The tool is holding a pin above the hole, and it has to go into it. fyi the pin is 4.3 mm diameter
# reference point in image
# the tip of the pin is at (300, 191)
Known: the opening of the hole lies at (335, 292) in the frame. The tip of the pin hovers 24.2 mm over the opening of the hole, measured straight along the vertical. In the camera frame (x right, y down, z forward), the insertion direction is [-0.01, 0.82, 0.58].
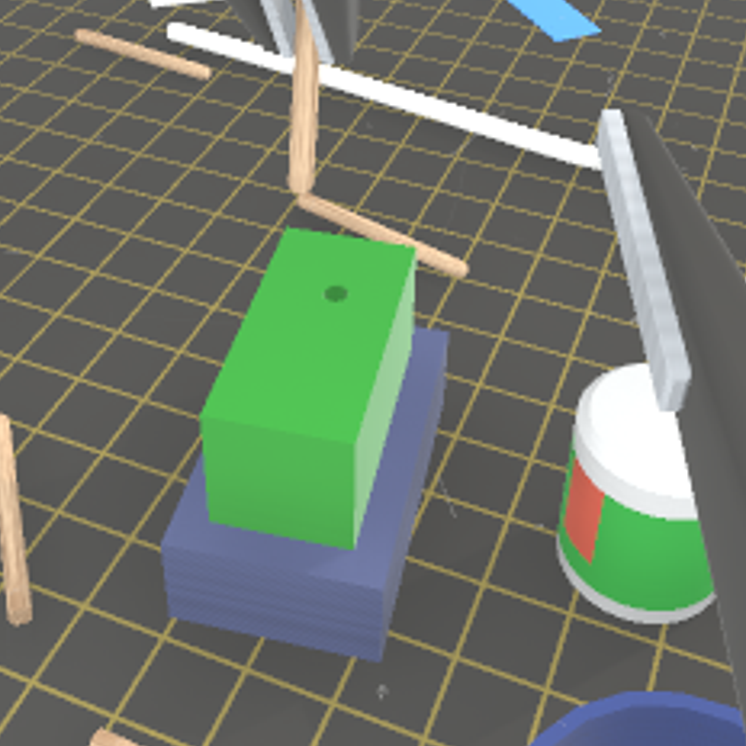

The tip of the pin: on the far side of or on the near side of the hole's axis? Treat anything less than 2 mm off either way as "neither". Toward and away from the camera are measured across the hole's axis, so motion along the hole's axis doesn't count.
neither
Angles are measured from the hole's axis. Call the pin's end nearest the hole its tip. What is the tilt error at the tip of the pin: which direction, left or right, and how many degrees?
Left, 3°
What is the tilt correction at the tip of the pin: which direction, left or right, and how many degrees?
Right, 3°
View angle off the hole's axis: 49 degrees
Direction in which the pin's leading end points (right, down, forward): [-0.07, 0.80, 0.60]
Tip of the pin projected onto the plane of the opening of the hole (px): (302, 298)
